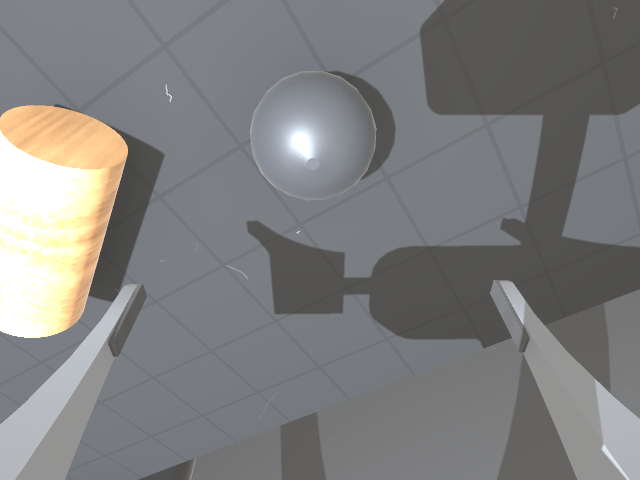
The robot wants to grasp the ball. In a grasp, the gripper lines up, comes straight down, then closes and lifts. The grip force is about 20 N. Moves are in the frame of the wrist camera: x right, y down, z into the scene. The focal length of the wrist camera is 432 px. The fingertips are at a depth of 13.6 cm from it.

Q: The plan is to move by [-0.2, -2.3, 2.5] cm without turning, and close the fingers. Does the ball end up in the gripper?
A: No.
